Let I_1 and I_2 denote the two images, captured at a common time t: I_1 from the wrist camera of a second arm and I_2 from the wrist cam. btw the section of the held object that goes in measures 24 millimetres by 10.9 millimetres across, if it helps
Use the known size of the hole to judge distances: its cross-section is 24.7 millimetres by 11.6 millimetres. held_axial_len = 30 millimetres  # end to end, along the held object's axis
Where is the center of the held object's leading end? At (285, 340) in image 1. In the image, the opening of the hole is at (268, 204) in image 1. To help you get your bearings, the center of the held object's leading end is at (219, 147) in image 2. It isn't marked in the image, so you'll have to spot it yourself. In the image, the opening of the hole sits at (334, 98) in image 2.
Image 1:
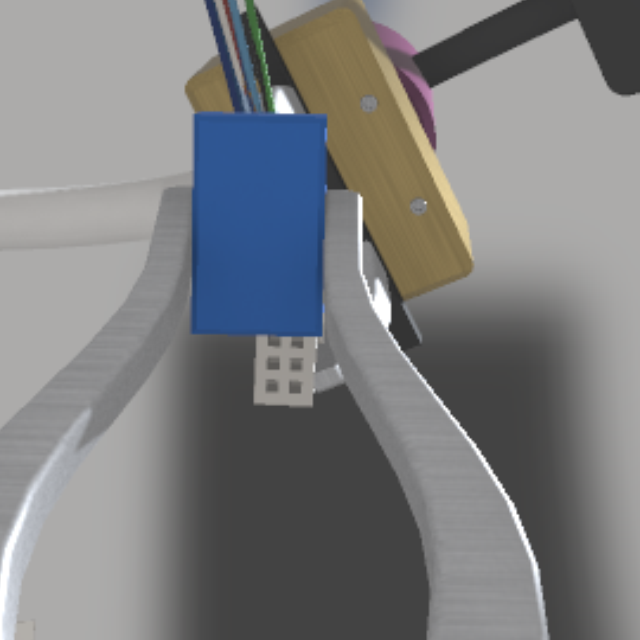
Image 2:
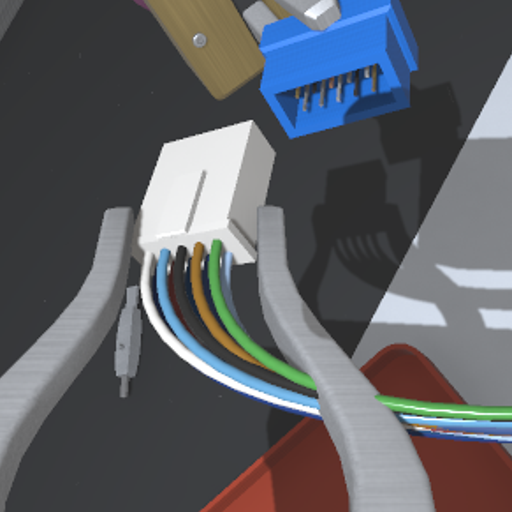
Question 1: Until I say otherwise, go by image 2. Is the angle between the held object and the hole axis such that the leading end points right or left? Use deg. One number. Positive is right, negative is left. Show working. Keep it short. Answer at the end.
Leading end at (219, 147)
20 mm back along its center line: (199, 215)
If it were straight, that would be at (203, 215)
The difference has a component of 3.8 px left
At about 4.72 px/mm, that's 3.8 / 4.72 = 0.8 mm
Its rear end leans asin(0.8 / 20) = 2° that way, so its leading end points right
Answer: 2
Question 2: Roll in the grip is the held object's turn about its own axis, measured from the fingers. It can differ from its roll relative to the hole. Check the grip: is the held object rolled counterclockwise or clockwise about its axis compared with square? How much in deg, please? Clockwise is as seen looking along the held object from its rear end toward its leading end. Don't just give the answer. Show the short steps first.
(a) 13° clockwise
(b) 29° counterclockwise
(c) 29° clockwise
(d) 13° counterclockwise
Across its leading end, its midline runs from (176, 158) to (264, 135)
Square in the fingers, that would run from (168, 140) to (270, 154)
So it's rolled about 29° counterclockwise
Answer: b
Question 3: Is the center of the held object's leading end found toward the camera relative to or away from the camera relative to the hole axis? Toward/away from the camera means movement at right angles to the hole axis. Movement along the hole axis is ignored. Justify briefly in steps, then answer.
Leading end at (219, 147), hole at (334, 98)
Gap along the axis ≈ 9.6 mm
Pushed straight in, it lands at (225, 119)
Its miss has a component of 38.3 px away from the camera
Scale that way ≈ 3.22 px/mm
Offset = 38.3 / 3.22 = 11.9 mm
Answer: away
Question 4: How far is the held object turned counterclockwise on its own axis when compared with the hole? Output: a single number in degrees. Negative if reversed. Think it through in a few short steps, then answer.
Across its leading end, its midline runs from (176, 158) to (264, 135)
Matched to the hole, that would run from (176, 157) to (265, 136)
So it's rolled about 1° counterclockwise
Answer: 1
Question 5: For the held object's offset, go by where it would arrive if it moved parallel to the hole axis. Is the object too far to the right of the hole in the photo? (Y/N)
N
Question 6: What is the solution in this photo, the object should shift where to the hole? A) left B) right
B
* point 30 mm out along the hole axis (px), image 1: (278, 183)
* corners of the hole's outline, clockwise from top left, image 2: (273, 94), (378, 62), (396, 102), (294, 129)
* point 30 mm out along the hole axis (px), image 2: (324, 199)
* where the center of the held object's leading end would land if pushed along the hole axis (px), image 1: (283, 356)
